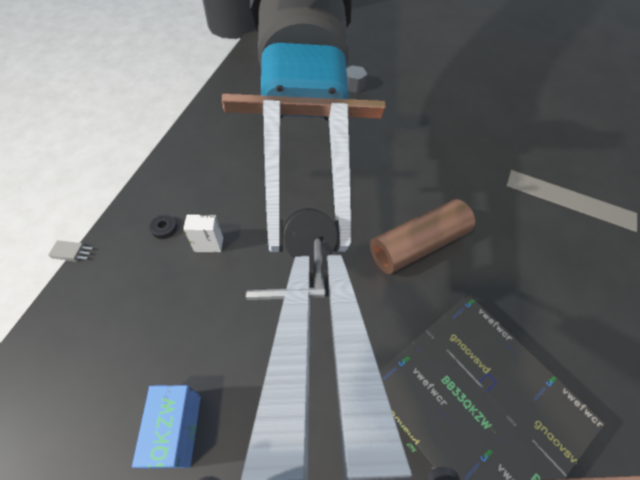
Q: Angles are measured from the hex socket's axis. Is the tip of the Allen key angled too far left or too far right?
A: Too far right
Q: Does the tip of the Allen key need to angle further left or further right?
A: Further left
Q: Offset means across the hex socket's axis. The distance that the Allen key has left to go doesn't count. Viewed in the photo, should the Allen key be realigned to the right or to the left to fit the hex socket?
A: Right
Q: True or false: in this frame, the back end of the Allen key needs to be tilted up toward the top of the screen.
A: True
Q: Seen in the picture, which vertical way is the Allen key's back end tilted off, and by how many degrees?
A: Down, 6°
